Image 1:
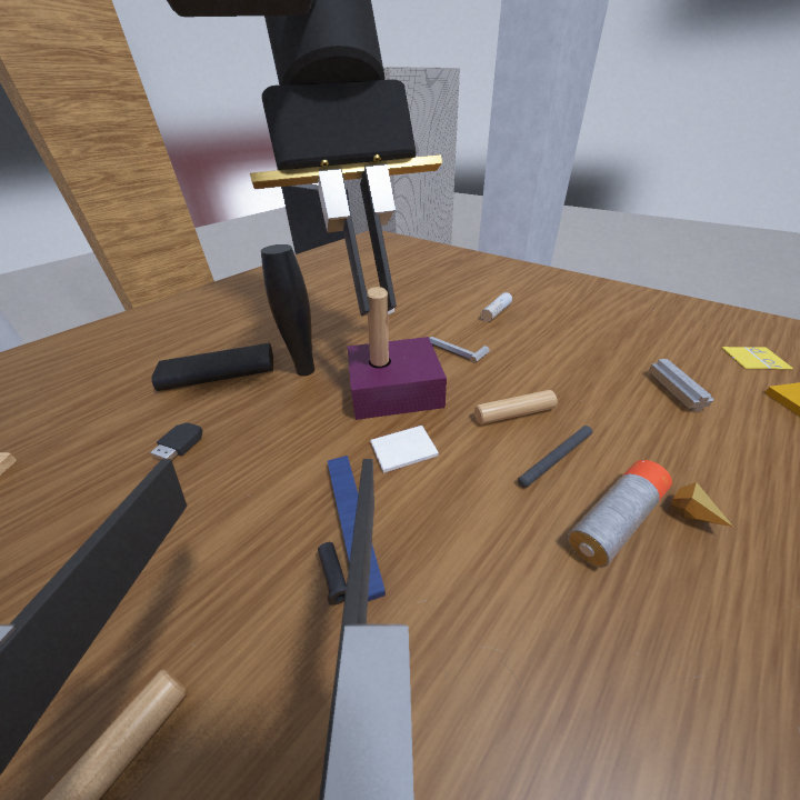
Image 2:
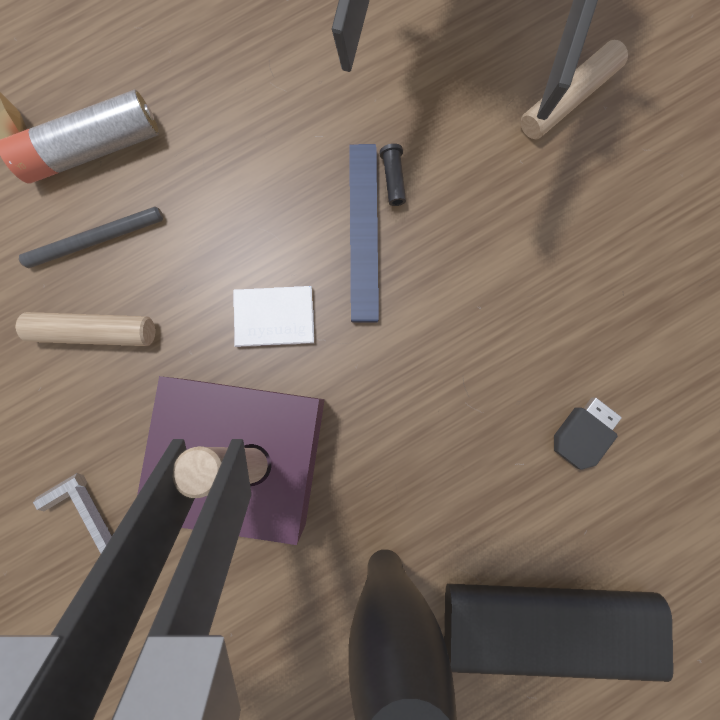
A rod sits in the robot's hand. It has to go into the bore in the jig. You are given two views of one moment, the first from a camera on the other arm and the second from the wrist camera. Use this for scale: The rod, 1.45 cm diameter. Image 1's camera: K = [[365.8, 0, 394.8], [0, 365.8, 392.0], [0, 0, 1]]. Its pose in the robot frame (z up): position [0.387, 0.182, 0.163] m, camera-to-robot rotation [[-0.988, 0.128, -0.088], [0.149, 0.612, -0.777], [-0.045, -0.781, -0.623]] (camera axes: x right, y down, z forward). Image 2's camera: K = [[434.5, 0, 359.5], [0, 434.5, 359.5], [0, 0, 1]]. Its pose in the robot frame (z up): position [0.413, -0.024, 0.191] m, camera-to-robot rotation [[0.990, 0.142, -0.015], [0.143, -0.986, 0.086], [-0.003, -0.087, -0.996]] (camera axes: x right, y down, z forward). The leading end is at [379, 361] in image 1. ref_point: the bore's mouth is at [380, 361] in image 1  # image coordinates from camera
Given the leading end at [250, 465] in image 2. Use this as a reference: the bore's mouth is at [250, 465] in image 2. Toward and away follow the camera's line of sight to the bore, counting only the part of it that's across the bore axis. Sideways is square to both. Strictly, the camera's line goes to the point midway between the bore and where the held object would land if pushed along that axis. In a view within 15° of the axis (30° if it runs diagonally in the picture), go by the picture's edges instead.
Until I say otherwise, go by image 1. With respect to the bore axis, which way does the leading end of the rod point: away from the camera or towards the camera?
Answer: Away

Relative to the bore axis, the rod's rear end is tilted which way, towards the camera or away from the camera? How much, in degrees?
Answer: Towards, 7°

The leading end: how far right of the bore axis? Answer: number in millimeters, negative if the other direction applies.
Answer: 0

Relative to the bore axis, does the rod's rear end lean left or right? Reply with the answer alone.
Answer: Right

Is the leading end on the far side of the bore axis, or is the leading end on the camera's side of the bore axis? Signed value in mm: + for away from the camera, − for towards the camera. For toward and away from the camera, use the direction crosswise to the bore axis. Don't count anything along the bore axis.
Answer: 0
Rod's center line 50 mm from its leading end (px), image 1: [377, 305]
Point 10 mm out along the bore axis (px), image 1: [379, 351]
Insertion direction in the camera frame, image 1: [0.05, 0.78, 0.62]
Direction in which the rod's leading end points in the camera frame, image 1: [0.00, 0.71, 0.71]
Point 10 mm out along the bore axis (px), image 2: [244, 468]
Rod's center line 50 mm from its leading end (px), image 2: [209, 470]
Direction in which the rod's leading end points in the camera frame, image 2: [0.01, 0.20, 0.98]
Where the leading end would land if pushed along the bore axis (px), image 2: [251, 465]
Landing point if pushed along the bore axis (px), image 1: [379, 362]

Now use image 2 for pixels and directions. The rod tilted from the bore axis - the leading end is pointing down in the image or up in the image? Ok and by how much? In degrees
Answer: Down, 6°

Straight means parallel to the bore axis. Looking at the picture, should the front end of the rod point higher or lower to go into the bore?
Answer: higher
